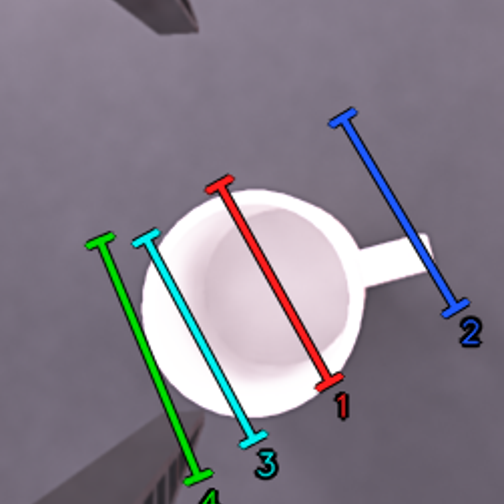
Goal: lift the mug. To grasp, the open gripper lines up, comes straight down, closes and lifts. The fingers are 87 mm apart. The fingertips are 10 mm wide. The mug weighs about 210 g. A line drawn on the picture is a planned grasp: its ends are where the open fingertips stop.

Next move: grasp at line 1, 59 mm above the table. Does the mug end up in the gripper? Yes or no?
Yes
